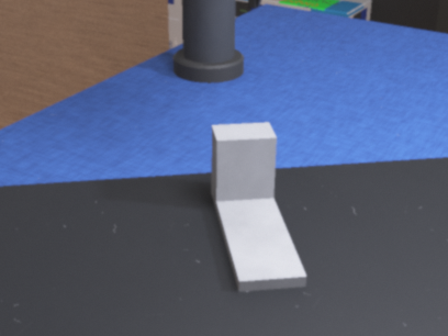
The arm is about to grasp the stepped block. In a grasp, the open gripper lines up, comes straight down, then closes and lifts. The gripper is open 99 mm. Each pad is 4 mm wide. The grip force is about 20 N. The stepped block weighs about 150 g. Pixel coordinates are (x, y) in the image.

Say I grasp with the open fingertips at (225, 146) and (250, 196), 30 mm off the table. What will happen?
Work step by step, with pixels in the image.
Way in: clear.
The fingers overlap it by 37 mm from their tips.
Width at the pads: 32 mm
Once gripped, the pads press on it head-on.
Weight: about 150 g
Center of mass: (247, 190), 26 mm horizontally from the middle of where it's gripped
The pads can hold that.
Answer: It's held firmly, and lifts cleanly.
